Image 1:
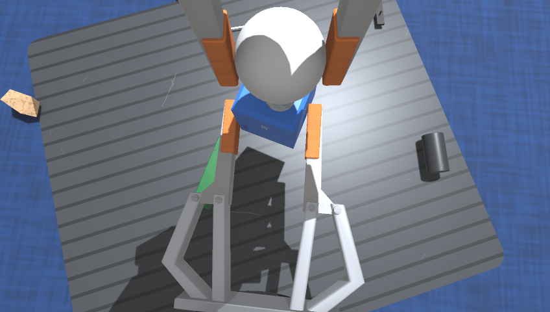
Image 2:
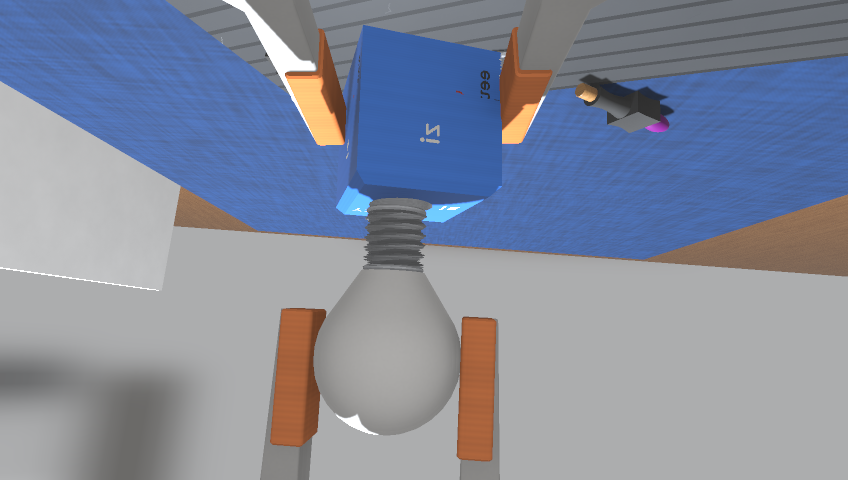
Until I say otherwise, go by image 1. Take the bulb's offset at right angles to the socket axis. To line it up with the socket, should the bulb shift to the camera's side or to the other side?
the other side

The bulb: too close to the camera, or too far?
Too close

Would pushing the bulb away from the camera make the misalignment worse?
No

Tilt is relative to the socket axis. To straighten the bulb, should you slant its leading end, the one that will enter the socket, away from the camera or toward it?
away

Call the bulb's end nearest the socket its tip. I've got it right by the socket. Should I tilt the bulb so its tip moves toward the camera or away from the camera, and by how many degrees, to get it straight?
Tip away from the camera, 2°

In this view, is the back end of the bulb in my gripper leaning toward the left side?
No

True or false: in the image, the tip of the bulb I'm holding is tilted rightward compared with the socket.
False
